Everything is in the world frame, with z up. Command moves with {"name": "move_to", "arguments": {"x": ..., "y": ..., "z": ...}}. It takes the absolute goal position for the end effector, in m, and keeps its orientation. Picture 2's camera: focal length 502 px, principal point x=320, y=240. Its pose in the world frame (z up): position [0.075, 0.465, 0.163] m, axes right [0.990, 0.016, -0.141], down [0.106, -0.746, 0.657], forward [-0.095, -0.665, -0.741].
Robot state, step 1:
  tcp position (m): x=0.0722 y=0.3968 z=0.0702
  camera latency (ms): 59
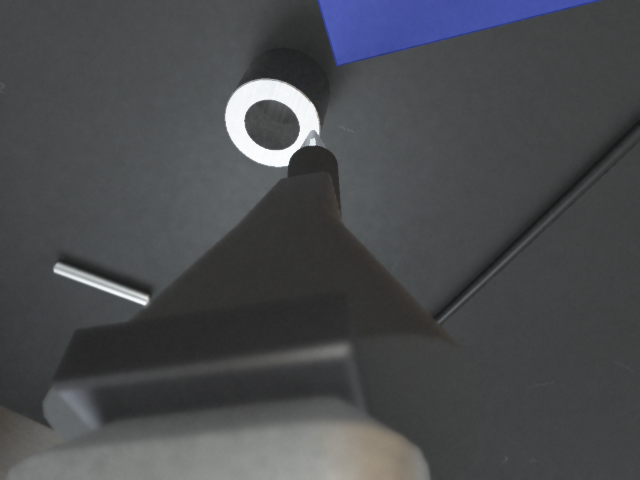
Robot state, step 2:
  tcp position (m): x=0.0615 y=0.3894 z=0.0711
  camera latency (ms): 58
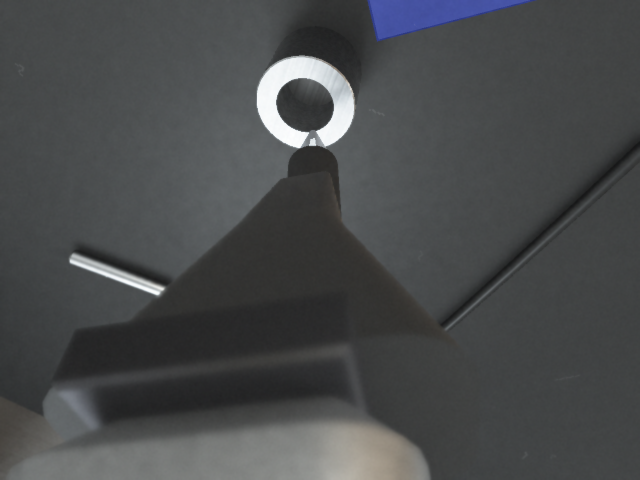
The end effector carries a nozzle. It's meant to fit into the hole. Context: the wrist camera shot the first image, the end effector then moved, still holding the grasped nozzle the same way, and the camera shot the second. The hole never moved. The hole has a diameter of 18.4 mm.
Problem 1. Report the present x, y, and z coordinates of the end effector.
x=0.0615 y=0.3894 z=0.0711
